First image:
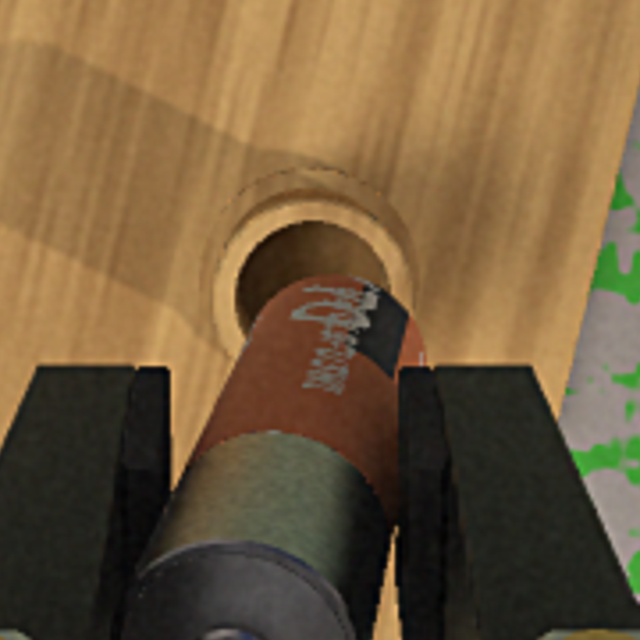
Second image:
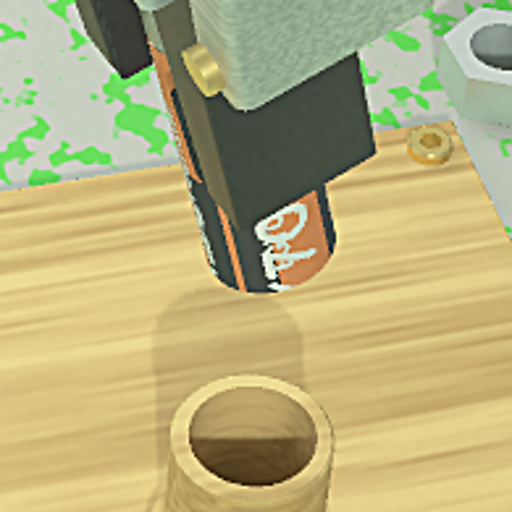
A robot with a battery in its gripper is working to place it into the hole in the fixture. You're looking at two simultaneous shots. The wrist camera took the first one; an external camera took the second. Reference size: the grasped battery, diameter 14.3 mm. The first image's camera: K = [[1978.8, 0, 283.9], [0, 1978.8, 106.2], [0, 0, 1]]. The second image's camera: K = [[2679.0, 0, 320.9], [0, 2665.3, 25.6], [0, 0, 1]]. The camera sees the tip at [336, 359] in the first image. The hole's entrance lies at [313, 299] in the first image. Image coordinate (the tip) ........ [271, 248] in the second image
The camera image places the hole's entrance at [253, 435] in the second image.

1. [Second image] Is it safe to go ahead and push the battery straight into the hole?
No. Swing the battery's tail end 14° right, pivoting on its tip. Shift the battery 1.6 mm to the far side. Then push it straight in.
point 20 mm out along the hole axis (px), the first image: [317, 325]
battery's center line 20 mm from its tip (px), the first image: [304, 455]
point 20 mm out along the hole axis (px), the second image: [265, 322]
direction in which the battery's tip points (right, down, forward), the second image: [0.16, 0.75, 0.64]
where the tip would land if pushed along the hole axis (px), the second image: [250, 445]
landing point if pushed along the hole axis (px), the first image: [325, 309]
